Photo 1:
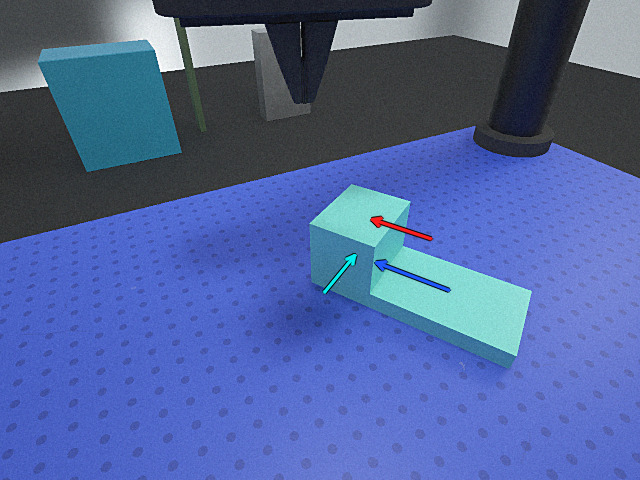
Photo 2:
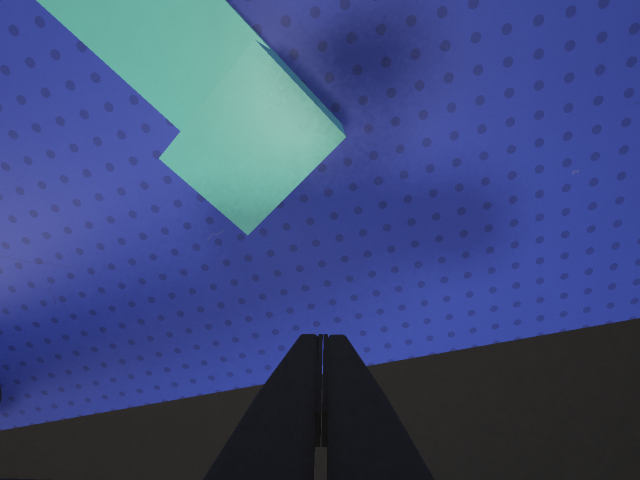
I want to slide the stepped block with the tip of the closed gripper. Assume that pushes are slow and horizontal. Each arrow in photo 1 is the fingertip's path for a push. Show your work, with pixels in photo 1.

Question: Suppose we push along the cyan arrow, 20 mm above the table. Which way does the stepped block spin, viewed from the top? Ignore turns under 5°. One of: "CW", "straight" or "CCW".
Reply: Center of mass: [387, 260]
Path: [324, 292] to [354, 255]
Looking along the push, its line passes 23 mm left of the center of mass.
Pushing on the left turns it clockwise.
Answer: CW
